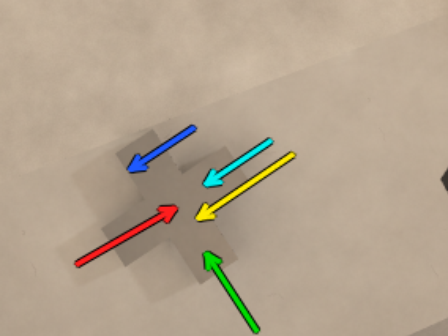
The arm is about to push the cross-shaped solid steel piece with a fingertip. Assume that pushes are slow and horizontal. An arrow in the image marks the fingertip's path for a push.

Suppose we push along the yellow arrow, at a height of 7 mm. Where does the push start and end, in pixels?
From (292, 154) to (199, 217)

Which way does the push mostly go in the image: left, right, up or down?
left

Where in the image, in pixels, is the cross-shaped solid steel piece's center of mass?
(176, 205)

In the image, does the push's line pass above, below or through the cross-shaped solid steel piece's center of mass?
Below it

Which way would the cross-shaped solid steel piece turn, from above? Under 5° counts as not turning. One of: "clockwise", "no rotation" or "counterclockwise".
clockwise
